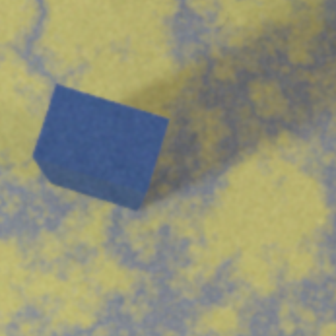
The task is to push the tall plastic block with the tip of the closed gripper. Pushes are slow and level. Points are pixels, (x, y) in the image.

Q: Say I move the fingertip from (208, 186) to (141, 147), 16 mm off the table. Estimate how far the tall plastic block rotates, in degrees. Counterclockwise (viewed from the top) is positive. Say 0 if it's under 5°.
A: 37
